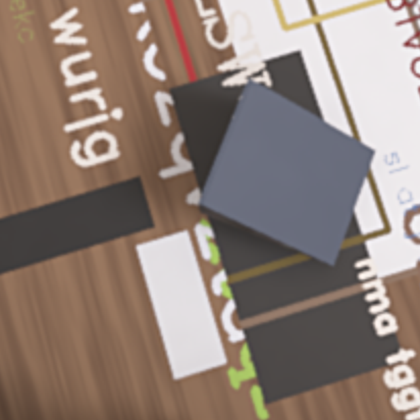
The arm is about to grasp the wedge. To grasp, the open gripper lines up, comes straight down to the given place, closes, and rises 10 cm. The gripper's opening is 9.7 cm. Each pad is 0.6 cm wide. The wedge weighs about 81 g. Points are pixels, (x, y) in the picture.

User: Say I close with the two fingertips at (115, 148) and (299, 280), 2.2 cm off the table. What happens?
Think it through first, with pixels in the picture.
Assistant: Way in: clear.
The fingers overlap it by 2.5 cm from their tips.
They only catch its edge, so the first finger pushes it aside.
Answer: A finger catches its edge, and pushes it aside.
